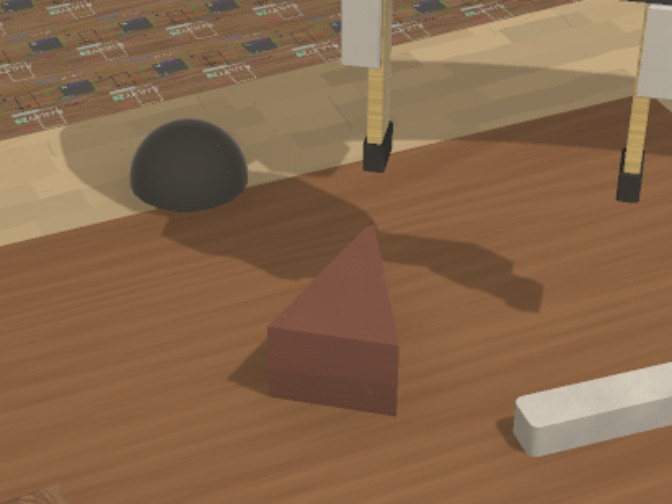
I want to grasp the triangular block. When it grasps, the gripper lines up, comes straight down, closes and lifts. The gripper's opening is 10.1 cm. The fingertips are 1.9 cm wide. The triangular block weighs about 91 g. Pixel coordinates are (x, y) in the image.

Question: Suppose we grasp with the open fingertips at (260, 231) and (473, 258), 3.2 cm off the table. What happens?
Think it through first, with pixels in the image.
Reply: Way in: clear.
The fingers overlap it by 0.8 cm from their tips.
Width at the pads: 1.1 cm
Once gripped, the pads press on it about 20° from head-on.
Weight: about 91 g
Center of mass: (346, 330), 4.8 cm horizontally from the middle of where it's gripped
The pads can hold that.
Answer: It's held firmly, and lifts cleanly.
